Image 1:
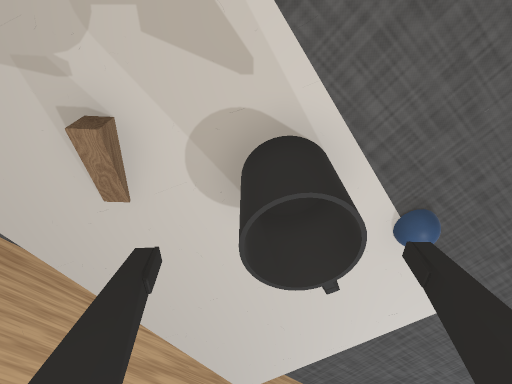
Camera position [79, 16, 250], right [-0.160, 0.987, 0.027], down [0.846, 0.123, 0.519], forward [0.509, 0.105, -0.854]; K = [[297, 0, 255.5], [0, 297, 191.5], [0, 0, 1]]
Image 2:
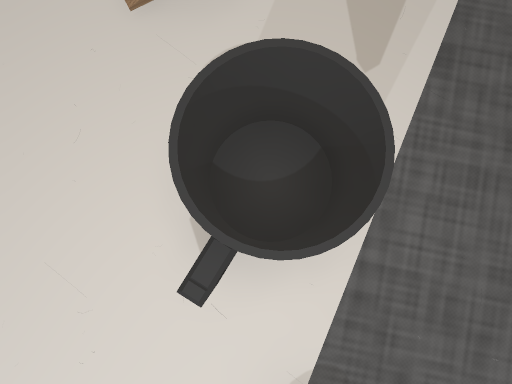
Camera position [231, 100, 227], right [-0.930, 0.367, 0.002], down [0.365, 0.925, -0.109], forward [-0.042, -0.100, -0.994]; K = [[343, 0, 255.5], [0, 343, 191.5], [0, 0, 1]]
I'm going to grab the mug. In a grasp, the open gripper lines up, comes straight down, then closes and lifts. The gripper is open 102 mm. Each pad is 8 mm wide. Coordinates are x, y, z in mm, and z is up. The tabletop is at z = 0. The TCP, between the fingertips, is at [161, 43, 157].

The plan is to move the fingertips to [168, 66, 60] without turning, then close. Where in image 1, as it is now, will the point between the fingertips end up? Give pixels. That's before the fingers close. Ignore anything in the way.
[298, 167]

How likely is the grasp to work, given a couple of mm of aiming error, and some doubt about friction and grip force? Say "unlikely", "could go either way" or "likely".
unlikely

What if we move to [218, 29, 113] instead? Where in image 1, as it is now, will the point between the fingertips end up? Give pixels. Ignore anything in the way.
[236, 267]

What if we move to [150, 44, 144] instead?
[288, 211]

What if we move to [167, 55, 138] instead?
[300, 235]

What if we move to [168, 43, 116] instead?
[272, 207]
